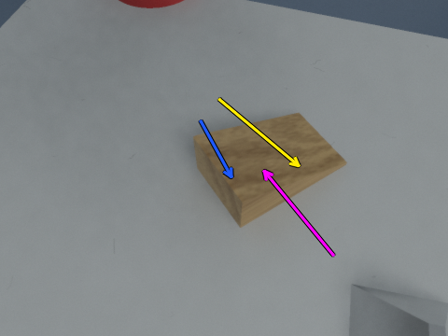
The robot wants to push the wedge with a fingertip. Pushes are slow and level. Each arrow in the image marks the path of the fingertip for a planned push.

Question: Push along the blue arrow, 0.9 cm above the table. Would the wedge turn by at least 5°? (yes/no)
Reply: yes
